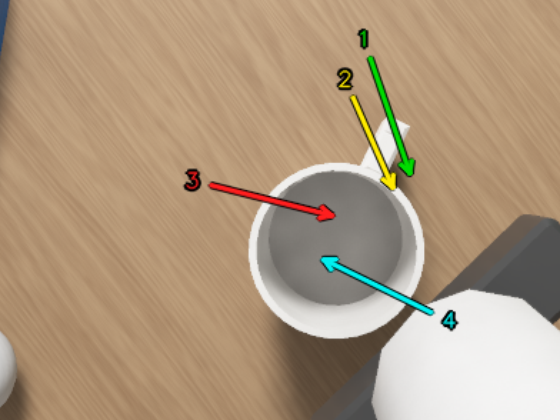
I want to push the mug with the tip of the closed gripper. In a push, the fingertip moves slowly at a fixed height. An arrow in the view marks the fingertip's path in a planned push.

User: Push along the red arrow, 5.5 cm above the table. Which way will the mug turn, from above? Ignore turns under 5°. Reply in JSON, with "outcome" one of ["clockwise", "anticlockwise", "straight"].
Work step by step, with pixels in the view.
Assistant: The push goes from [211, 185] to [331, 215].
In the view, it goes mostly right.
The center of mass is at [341, 232].
The push's line passes above the center of mass.
Pushing right, above the center of mass, turns it clockwise.
Answer: {"outcome": "clockwise"}
